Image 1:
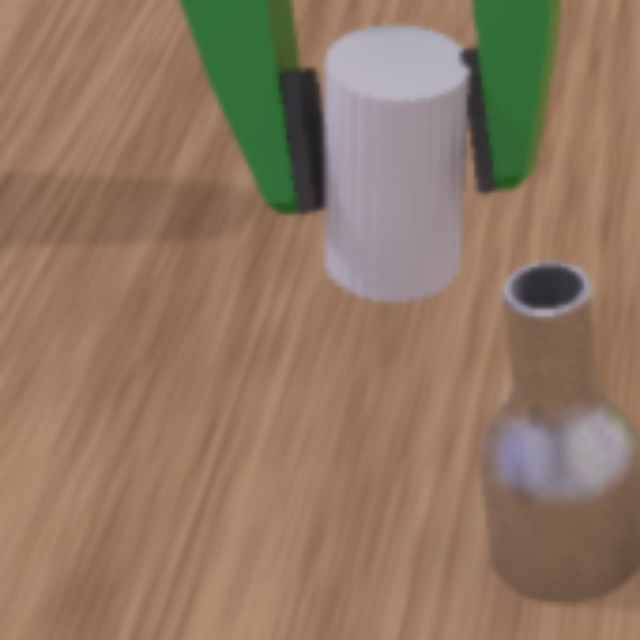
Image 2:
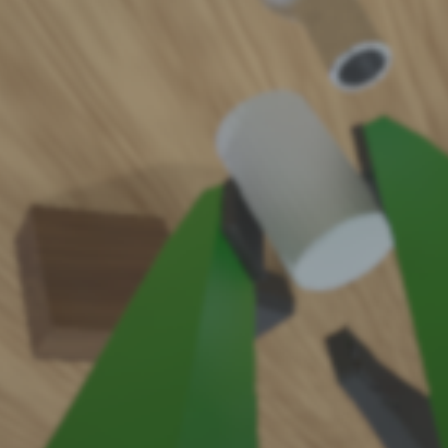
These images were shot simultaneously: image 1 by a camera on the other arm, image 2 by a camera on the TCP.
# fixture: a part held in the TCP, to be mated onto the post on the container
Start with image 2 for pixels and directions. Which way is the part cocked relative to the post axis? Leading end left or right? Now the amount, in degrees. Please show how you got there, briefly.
Leading end at [262, 128]
20 mm back along its center line: [323, 219]
If it were straight, that would be at [306, 228]
The difference has a component of 19.5 px right
At about 7.24 px/mm, that's 19.5 / 7.24 = 2.7 mm
Its back end leans asin(2.7 / 20) = 8° that way, so its leading end points left
Answer: 8° left
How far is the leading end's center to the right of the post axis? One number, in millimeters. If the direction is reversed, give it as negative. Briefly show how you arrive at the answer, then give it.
Leading end at [262, 128], post at [362, 68]
Gap along the axis ≈ 3.0 mm
Pushed straight on, it lands at [256, 114]
Its miss has a component of 115.0 px left
Scale that way ≈ 6.43 px/mm
Offset = 115.0 / 6.43 = 17.9 mm
Answer: -17.9
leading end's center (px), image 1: [392, 260]
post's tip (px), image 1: [546, 287]
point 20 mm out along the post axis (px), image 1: [535, 141]
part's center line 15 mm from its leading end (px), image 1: [395, 152]
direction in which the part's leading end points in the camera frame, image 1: [-0.08, 0.77, 0.63]
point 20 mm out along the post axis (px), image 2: [415, 159]
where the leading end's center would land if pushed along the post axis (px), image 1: [395, 281]
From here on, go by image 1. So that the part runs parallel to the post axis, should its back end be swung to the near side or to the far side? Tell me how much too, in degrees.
1° to the far side
